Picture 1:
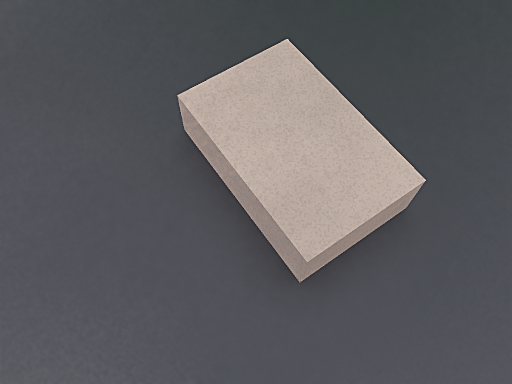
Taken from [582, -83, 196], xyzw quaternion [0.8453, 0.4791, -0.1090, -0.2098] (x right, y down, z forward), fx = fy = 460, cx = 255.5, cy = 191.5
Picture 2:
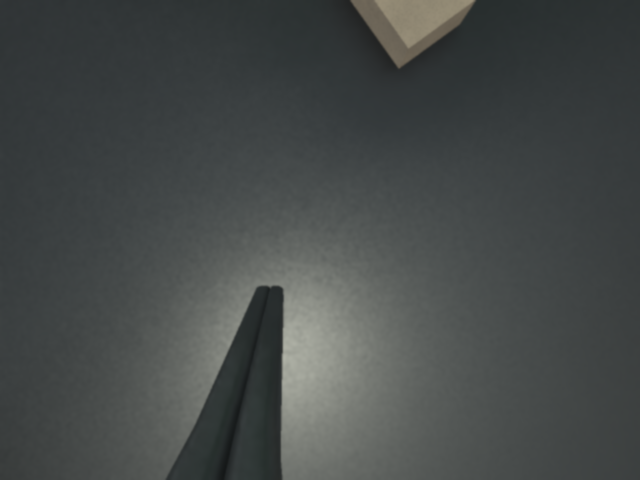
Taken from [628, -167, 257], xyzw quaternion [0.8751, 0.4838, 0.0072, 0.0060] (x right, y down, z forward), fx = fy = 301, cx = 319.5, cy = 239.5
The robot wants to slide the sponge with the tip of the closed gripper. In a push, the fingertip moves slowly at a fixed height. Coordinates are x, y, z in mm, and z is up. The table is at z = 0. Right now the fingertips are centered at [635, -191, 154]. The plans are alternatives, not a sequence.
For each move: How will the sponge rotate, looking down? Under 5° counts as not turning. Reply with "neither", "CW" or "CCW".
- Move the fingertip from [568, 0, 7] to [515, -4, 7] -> neither
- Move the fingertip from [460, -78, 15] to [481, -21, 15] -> CW
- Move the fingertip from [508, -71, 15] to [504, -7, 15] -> CCW
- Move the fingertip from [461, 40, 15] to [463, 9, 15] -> CCW
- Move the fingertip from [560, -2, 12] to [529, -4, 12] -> neither
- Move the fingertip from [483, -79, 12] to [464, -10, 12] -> CW
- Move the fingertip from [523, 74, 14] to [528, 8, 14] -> CW
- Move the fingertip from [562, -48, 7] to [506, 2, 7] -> CCW
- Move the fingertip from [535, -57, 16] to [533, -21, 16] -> CCW
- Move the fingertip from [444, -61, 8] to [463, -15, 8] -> CW
